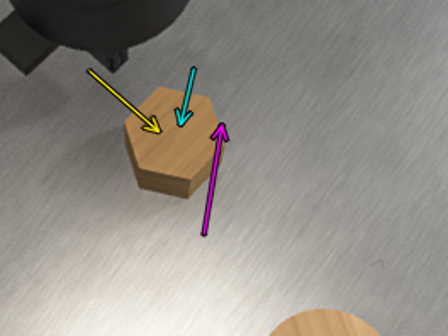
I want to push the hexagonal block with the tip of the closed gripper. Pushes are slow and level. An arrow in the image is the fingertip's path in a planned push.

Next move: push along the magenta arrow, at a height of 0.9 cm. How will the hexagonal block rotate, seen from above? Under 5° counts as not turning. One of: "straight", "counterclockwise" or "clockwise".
counterclockwise
